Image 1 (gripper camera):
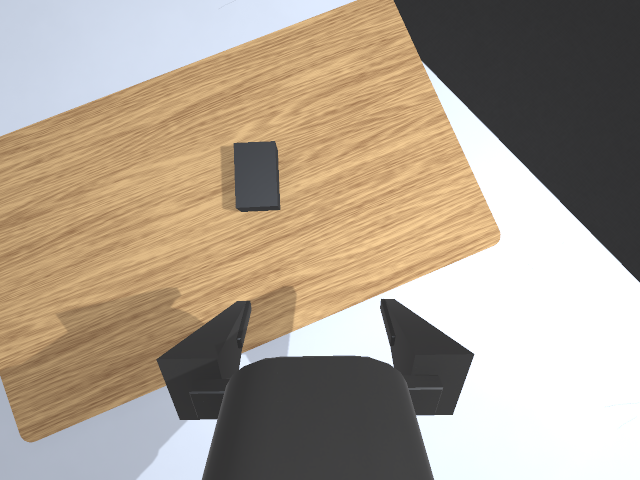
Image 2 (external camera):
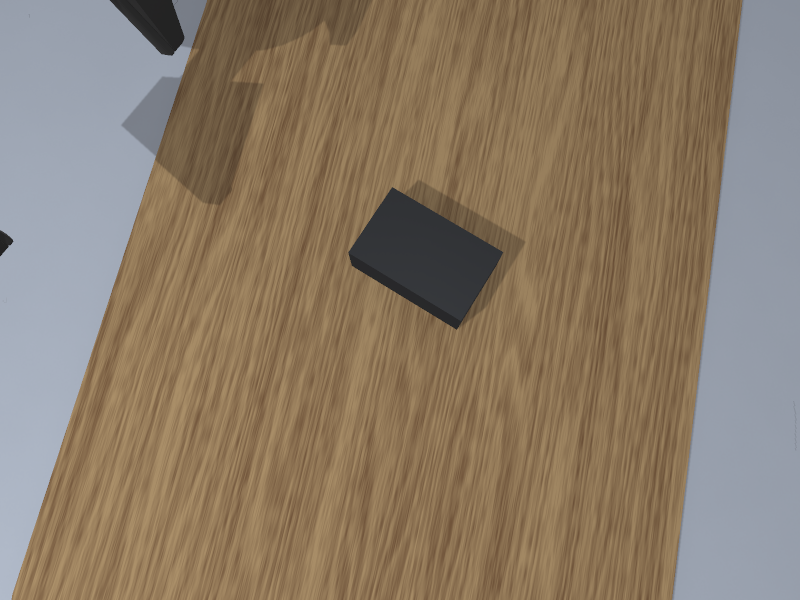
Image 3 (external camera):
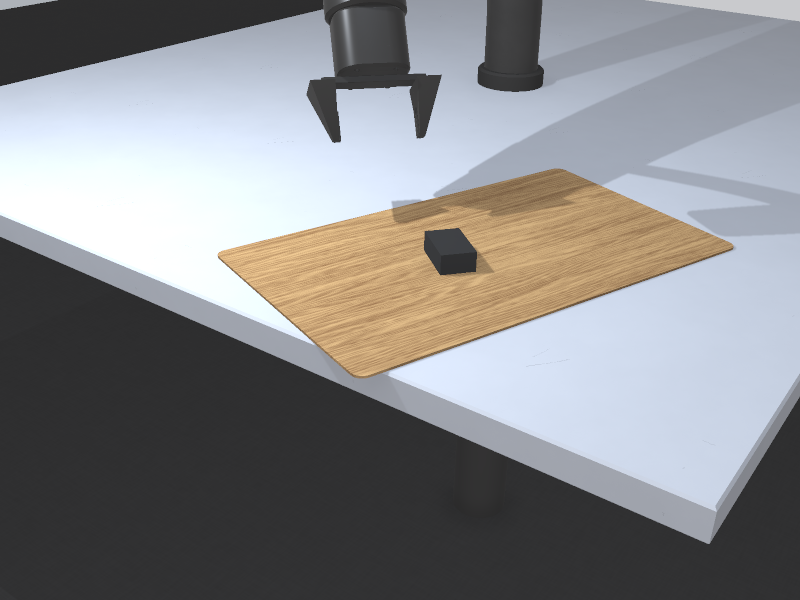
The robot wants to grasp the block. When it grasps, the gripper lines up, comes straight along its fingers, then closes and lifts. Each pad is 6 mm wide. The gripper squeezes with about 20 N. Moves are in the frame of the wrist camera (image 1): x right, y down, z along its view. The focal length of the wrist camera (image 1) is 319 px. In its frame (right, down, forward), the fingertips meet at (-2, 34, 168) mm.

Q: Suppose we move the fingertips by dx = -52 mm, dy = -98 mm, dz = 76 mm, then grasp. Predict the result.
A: It's held firmly, and lifts cleanly.
